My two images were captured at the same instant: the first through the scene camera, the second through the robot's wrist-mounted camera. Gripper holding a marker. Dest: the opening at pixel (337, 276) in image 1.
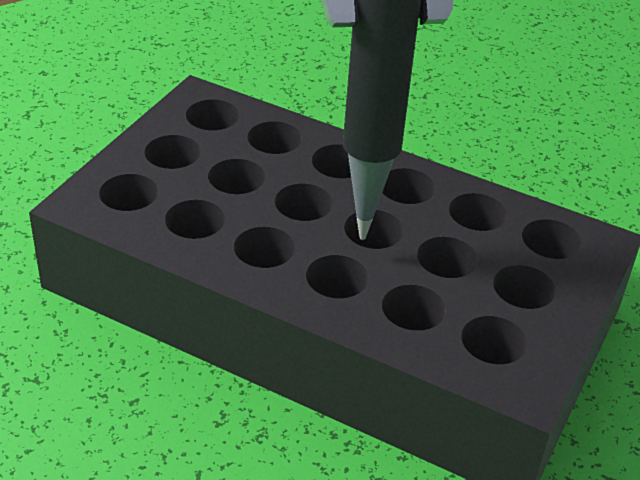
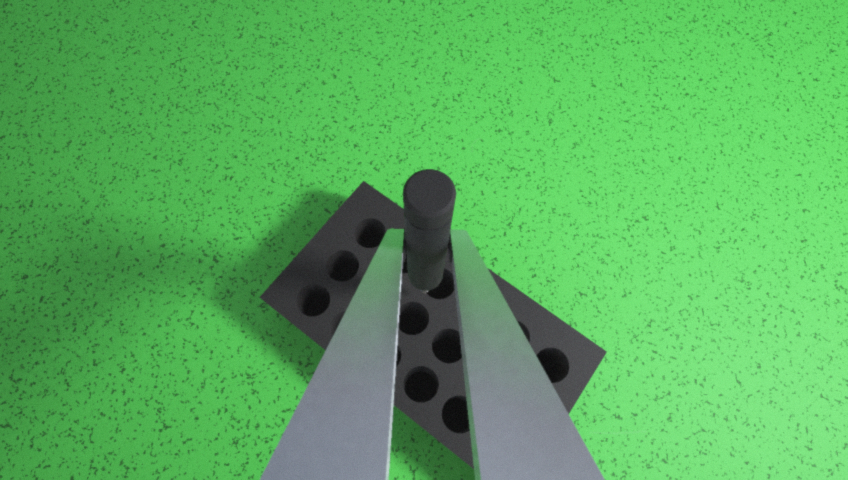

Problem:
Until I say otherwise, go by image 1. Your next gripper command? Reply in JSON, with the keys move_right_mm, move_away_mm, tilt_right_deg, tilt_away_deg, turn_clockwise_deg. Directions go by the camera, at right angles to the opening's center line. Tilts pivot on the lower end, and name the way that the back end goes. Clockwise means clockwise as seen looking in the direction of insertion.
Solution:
{"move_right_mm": -5.5, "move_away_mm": -7.7, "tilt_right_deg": 0, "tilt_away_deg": 0, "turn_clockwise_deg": 0}

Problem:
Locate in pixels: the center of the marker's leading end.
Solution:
(362, 237)

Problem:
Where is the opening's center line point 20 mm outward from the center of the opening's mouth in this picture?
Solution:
(342, 216)

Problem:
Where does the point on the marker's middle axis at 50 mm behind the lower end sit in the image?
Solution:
(380, 72)

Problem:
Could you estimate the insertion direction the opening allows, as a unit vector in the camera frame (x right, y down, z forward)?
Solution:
[-0.05, 0.75, 0.66]

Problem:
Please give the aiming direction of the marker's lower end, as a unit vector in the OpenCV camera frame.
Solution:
[-0.05, 0.75, 0.66]

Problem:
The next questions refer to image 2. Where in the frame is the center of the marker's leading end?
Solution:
(424, 291)

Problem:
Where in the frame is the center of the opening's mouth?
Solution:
(439, 283)

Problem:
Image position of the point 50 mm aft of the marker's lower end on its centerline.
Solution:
(426, 258)

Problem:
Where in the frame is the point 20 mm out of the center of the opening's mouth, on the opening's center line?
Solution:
(441, 271)

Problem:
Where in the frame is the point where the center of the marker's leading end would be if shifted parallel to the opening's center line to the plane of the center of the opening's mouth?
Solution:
(424, 295)

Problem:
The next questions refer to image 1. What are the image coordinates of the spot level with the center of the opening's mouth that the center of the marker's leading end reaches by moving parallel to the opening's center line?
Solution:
(360, 257)

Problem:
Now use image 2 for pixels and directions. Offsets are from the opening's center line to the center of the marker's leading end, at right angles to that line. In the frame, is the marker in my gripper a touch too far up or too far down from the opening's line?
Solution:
down

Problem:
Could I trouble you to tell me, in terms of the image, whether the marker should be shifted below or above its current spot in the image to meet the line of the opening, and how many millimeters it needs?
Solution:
Above, 6.2 mm
